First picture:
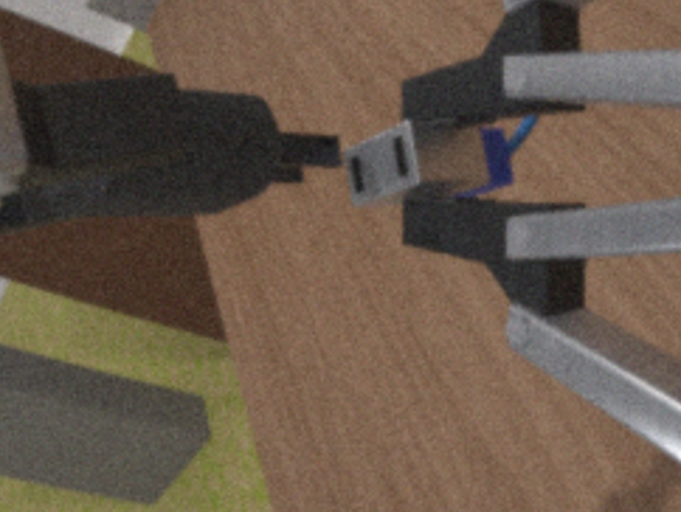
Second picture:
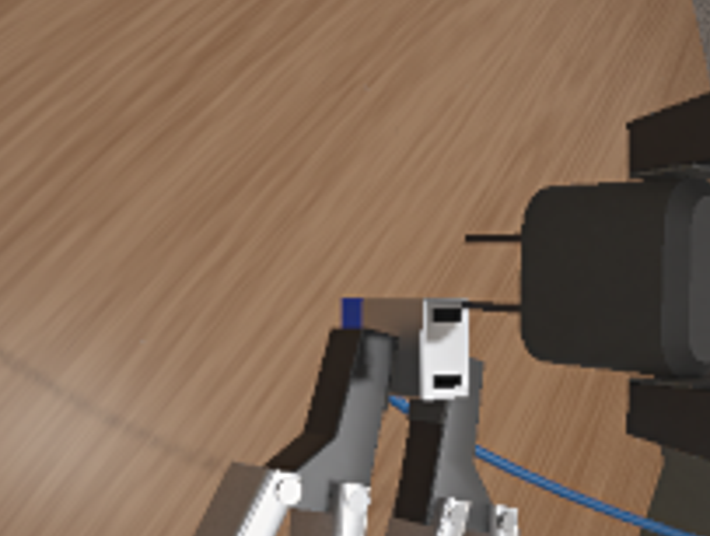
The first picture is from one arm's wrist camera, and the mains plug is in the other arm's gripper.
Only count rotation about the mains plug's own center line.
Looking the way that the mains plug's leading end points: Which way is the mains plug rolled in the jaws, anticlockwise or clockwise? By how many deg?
0°
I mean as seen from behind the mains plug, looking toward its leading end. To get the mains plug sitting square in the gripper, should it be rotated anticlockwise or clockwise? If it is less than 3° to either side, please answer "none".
none
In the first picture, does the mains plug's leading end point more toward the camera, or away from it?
Away
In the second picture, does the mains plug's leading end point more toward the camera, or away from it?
Away
